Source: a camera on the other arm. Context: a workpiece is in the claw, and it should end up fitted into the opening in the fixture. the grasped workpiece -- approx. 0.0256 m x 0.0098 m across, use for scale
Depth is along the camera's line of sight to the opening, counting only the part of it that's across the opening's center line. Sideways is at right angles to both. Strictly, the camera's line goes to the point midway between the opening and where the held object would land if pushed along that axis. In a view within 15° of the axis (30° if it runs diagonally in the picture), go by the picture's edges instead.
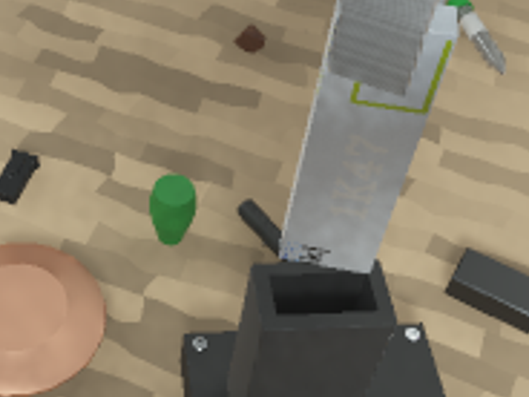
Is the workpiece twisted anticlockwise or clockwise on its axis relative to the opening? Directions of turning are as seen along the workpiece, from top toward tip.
clockwise
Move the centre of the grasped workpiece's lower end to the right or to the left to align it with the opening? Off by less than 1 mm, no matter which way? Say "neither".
right
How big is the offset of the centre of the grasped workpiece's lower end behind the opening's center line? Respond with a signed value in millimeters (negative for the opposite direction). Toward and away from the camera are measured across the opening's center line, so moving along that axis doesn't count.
5.7
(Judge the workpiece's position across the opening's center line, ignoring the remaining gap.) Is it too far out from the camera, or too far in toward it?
Too far out from the camera, 5.7 mm.
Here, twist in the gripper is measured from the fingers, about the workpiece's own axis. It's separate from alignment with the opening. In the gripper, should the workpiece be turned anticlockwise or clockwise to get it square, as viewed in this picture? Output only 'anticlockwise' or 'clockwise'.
clockwise
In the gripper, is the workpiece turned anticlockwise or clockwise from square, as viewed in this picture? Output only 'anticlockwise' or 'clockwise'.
anticlockwise
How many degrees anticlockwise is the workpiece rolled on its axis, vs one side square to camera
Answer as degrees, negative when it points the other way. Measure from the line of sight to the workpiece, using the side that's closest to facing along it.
9.4
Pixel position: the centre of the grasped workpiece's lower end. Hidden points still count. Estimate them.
(324, 252)
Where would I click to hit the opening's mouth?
(322, 293)
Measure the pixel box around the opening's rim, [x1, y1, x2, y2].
[268, 271, 378, 315]
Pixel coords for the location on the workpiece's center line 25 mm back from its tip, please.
(341, 198)
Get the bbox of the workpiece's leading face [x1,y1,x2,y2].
[278, 231, 370, 274]
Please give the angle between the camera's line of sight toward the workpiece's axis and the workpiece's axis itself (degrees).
37.5
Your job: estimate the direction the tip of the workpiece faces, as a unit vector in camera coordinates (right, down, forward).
[0.00, 0.66, 0.75]
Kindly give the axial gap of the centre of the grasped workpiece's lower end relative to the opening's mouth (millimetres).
11.3
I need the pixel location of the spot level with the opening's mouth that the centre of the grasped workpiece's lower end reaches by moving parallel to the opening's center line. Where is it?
(318, 275)
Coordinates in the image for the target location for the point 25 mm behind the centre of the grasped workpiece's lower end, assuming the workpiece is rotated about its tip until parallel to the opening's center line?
(341, 198)
